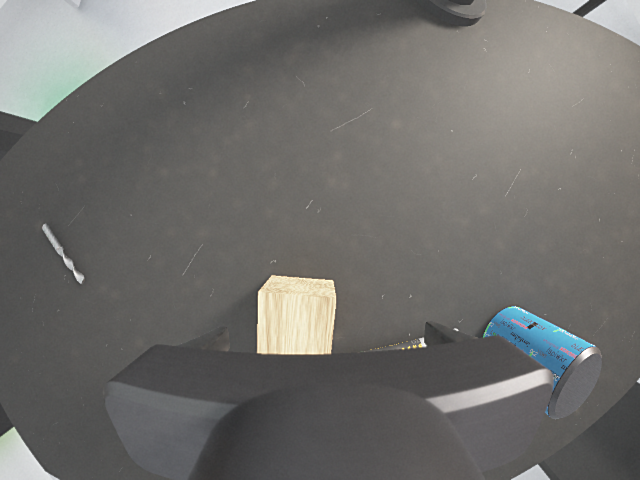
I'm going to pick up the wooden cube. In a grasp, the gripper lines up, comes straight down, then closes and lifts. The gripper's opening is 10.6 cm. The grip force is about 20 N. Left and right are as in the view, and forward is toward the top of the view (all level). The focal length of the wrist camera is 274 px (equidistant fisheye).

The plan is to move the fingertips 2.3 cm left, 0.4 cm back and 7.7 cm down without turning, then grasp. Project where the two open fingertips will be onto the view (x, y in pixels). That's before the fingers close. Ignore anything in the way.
(232, 300) and (362, 299)

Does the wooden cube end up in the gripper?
Yes.

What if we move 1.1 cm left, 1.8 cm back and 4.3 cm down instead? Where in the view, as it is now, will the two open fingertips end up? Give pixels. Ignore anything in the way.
(235, 334) and (385, 332)

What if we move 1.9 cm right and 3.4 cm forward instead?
(259, 278) and (461, 270)

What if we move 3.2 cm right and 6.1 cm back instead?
(292, 425) and (455, 409)

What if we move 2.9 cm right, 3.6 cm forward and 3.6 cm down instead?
(288, 261) and (449, 256)
